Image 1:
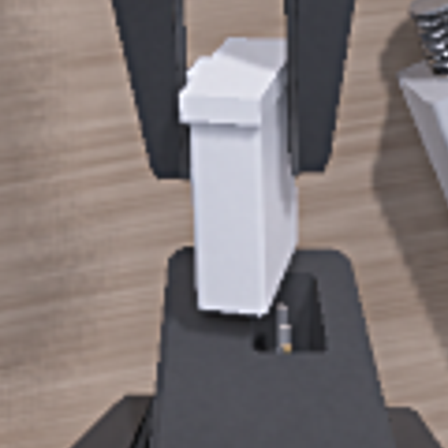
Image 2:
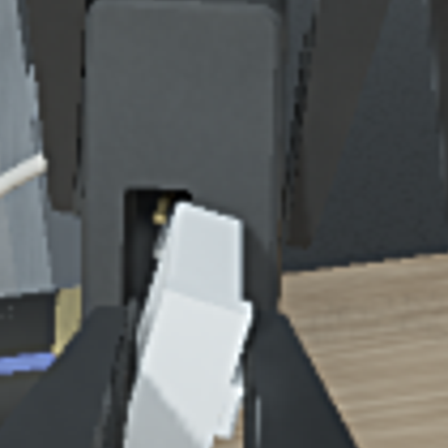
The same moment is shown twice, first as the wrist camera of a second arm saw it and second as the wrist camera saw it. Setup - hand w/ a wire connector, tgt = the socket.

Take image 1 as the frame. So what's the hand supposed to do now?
Tilt the wire connector's tail end 4.0° right, pivoting on its leading end. Roll it 15.8° counterclockwise, as seen from its tail end. Shift the wire connector 3.0 mm right. Then slide it straight in.

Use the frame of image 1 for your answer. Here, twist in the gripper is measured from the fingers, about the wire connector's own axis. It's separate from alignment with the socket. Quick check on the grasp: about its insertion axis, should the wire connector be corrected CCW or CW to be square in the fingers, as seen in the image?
CCW

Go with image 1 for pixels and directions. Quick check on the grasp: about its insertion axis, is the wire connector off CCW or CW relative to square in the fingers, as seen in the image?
CW

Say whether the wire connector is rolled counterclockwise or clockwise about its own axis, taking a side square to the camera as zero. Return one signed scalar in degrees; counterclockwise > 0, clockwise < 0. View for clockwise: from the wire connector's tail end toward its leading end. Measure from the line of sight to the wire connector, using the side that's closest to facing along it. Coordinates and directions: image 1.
-15.3
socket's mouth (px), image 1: (285, 309)
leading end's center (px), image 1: (250, 274)
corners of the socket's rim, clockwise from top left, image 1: (248, 271), (315, 273), (328, 353), (252, 352)
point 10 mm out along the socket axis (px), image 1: (291, 196)
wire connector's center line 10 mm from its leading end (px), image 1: (246, 160)
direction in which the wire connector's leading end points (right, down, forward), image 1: [0.02, 0.97, 0.23]
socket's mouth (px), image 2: (156, 261)
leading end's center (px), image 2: (188, 280)
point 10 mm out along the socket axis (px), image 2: (139, 319)
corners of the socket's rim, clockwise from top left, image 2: (123, 186), (193, 190), (189, 336), (120, 331)
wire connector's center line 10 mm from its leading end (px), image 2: (183, 340)
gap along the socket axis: 3.1 mm
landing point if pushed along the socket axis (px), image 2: (192, 263)
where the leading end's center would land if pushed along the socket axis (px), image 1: (248, 309)

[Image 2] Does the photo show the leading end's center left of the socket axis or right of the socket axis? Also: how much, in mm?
3.0 mm right

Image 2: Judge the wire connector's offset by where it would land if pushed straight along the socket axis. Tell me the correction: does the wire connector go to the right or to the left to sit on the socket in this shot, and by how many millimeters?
To the left, 3.0 millimeters
